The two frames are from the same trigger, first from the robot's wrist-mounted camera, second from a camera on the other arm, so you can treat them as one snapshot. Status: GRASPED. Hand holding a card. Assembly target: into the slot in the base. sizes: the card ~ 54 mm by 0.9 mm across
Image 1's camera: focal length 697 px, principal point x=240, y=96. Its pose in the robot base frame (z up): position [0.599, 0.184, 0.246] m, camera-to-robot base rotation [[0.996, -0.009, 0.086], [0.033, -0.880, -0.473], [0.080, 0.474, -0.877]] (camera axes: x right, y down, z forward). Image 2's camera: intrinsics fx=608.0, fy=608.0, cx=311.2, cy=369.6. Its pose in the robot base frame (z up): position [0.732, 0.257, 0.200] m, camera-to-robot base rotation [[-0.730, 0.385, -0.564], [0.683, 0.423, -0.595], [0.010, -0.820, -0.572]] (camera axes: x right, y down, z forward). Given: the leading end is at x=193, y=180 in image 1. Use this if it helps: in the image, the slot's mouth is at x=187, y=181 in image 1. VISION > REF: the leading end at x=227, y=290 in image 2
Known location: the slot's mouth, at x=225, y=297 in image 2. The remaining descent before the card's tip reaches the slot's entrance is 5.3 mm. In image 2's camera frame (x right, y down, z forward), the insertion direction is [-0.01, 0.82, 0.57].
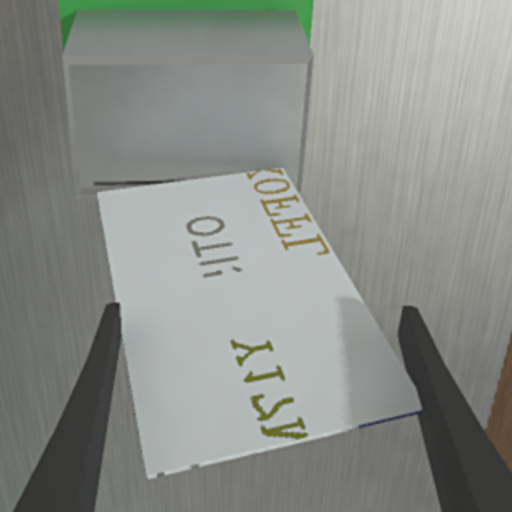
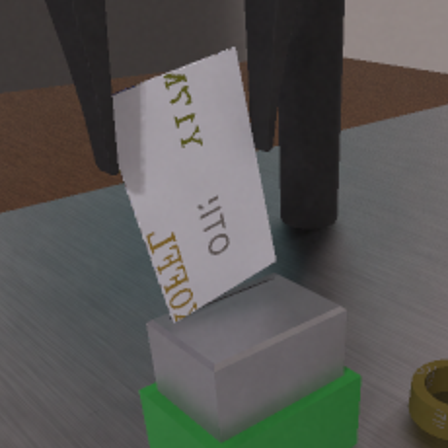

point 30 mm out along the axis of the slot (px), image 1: x=188, y=249
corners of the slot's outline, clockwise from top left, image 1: x=96, y=181, x=275, y=178, x=275, y=182, x=97, y=185
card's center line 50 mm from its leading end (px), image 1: x=240, y=303
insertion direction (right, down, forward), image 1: [-0.08, -0.47, 0.88]
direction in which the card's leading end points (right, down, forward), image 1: [-0.27, -0.45, 0.85]
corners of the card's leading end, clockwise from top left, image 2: x=176, y=321, x=272, y=262, x=273, y=262, x=177, y=321
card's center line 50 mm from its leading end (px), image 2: x=197, y=177
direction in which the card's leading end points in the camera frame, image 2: [0.12, 0.72, 0.68]
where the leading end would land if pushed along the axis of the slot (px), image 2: x=228, y=302
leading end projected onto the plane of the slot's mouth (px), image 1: x=192, y=169
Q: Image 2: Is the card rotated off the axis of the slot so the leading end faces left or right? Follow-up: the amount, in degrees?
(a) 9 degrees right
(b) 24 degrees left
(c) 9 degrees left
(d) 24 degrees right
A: a
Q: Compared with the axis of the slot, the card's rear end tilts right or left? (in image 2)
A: left
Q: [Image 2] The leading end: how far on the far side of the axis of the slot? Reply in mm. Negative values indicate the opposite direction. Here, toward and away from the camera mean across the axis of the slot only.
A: -4.4
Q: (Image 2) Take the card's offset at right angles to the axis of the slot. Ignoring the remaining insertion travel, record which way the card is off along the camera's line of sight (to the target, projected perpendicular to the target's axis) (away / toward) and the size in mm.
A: Toward, 4.4 mm
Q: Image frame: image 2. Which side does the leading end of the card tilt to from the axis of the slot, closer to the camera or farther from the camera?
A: farther
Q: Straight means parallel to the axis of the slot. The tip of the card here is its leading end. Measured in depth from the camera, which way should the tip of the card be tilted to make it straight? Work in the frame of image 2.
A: Toward the camera
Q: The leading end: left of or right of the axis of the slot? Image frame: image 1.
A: right
